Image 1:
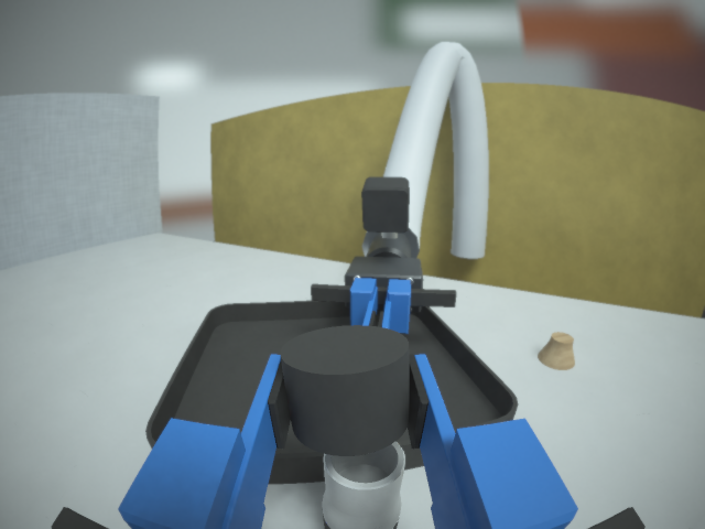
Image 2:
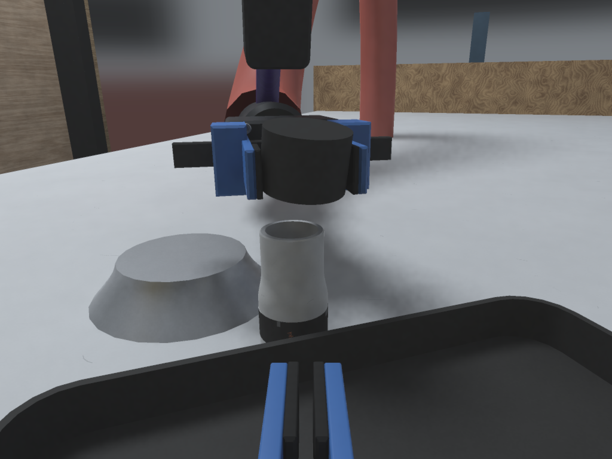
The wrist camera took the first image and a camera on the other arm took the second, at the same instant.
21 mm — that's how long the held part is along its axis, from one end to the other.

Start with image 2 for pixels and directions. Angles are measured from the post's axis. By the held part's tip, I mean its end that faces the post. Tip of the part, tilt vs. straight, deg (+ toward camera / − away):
-7°

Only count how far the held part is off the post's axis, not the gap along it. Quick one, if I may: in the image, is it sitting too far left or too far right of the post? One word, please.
right

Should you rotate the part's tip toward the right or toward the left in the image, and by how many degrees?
Toward the right, 5°
